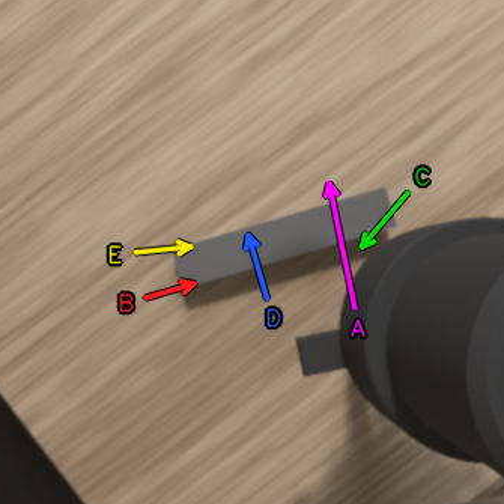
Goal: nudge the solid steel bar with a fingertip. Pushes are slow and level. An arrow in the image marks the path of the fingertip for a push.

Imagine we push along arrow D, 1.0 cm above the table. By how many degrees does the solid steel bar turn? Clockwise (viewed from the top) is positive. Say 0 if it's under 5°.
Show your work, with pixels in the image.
The push goes from (267, 298) to (248, 235).
In the image, it goes mostly up.
The center of mass is at (281, 238).
The push's line passes left of the center of mass.
Pushing up, left of the center of mass, turns it clockwise.
Answer: 20
